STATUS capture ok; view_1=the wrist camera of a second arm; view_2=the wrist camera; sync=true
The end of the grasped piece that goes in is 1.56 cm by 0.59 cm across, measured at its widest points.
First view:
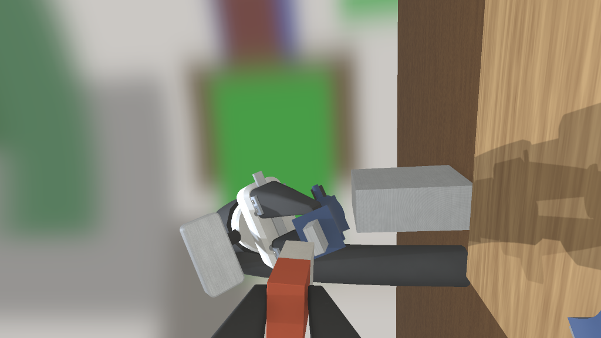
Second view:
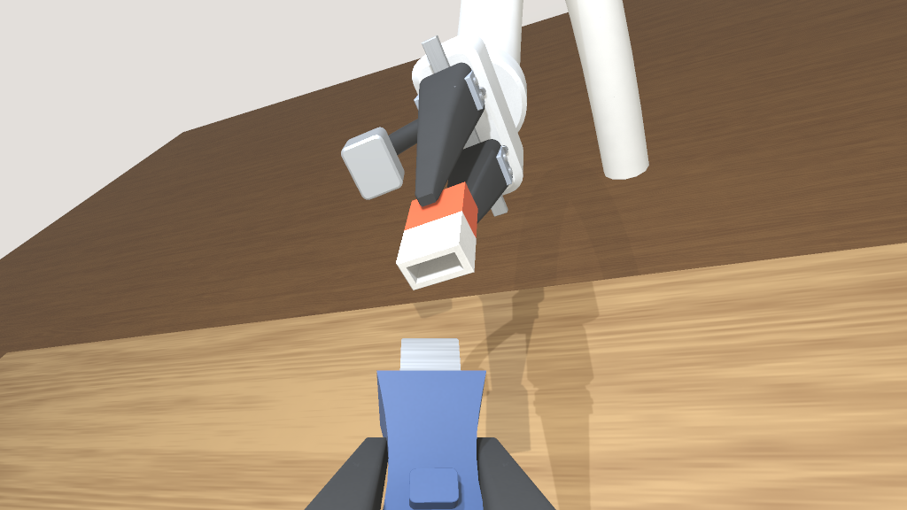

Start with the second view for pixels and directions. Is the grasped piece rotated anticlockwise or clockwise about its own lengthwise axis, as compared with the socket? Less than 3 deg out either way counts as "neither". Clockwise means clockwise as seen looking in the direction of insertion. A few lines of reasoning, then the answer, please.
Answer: Across its leading end, its midline runs from [402, 344] to [456, 344]
Matched to the socket, that would run from [405, 352] to [454, 336]
So it's rolled about 27° clockwise
So: Clockwise
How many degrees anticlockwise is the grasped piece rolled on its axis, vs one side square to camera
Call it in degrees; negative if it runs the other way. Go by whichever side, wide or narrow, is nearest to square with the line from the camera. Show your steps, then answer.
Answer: Across its leading end, its midline runs from [402, 344] to [456, 344]
Square to the camera, that would run from [402, 345] to [456, 344]
So it's rolled about 2° clockwise
So: -2
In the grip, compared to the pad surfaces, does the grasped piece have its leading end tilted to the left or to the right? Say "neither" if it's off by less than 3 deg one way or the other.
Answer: neither
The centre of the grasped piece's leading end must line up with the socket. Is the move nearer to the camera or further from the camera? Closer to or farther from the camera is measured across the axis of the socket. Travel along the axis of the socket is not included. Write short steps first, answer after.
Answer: The second view: leading end at [429, 344], socket at [434, 268]
The first view: leading end at [313, 241], socket at [299, 265]
Let g be the gap along the axis, d the offset away from the second view's camera, and s the offset to the right in the second view
s ≈ 1.8 mm
In the second view it looks 21.1 mm out along the axis: 0.63 g + 0.78 d - 0.01 s = 21.1
In the first view it looks 3.6 mm across the axis (right is positive): 0.71 d + 0.71 s = 3.6
Solving: g = 29.5 mm, d = 3.3 mm
So: Nearer
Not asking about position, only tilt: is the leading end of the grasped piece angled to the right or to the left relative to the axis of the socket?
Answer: Left
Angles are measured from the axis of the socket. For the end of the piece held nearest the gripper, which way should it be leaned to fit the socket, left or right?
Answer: left
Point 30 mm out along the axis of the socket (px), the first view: [306, 240]
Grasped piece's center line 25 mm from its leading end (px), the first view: [320, 230]
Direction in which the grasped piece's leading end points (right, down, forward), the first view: [-0.20, 0.06, -0.98]
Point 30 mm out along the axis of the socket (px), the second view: [424, 336]
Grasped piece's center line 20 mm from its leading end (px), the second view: [430, 406]
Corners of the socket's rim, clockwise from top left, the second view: [406, 267], [454, 252], [464, 269], [416, 283]
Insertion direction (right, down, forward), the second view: [0.08, -0.61, 0.79]
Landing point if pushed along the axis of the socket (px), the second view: [439, 277]
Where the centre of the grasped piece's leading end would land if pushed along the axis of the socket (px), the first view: [308, 265]
